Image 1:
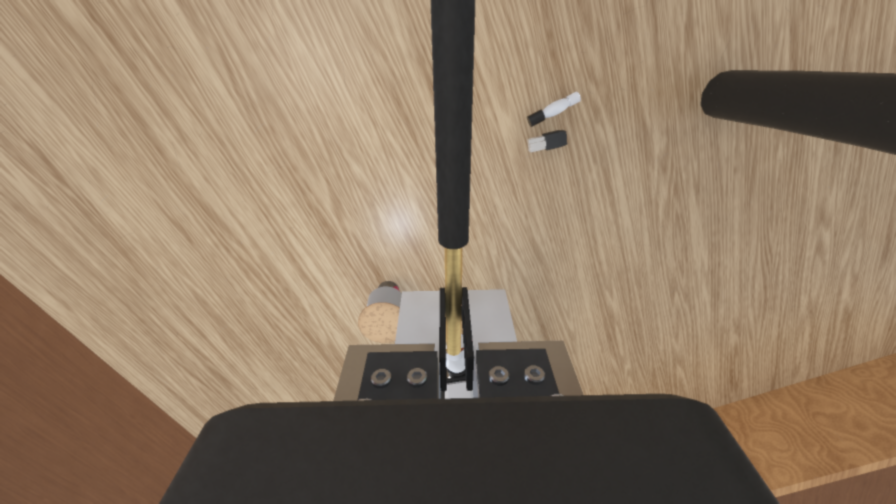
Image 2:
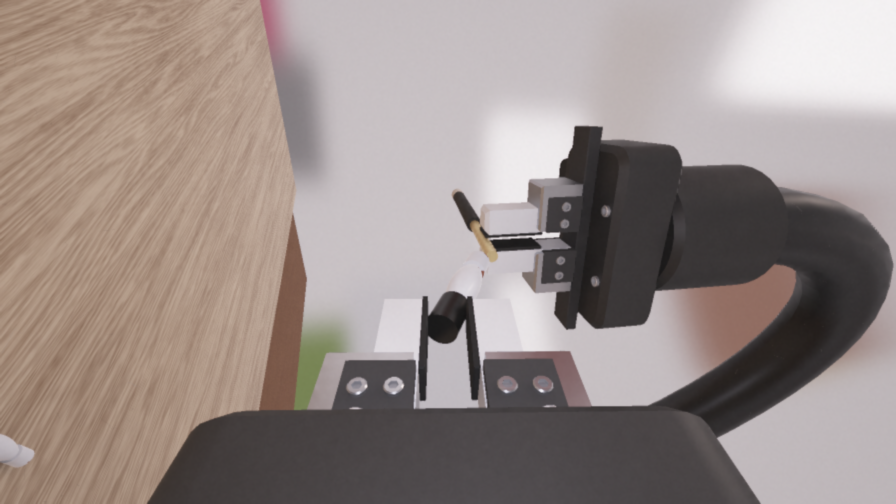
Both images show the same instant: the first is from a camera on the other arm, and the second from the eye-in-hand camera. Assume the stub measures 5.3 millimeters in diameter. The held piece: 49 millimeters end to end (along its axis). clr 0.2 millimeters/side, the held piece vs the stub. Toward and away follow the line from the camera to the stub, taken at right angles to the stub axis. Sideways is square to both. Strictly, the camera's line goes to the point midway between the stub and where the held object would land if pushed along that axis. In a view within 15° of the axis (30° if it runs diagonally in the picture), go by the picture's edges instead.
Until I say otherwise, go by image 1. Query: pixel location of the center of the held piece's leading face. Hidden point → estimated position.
(453, 342)
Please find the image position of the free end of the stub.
(453, 349)
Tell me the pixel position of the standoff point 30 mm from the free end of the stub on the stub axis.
(453, 396)
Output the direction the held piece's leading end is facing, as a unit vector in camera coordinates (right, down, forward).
[-0.07, -0.51, -0.86]
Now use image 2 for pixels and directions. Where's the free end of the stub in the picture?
(492, 256)
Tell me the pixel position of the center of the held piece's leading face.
(478, 260)
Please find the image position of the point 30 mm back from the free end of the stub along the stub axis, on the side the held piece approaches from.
(509, 287)
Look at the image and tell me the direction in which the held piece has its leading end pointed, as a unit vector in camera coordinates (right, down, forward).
[0.30, -0.42, 0.86]
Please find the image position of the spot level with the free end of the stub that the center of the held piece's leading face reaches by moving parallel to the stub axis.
(477, 257)
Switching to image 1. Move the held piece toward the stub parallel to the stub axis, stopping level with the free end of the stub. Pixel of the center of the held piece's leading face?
(453, 335)
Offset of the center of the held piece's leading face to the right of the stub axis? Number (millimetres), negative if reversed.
-0.2
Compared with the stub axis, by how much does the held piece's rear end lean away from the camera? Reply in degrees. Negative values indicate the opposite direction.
23
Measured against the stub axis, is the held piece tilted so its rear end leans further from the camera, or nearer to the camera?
further
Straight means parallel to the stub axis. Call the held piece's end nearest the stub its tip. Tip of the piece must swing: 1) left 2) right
2
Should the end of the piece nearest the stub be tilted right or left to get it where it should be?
right
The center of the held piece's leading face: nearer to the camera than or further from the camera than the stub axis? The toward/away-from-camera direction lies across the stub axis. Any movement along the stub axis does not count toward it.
further
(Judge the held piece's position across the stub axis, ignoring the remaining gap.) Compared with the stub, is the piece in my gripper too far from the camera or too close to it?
It's too far from the camera.
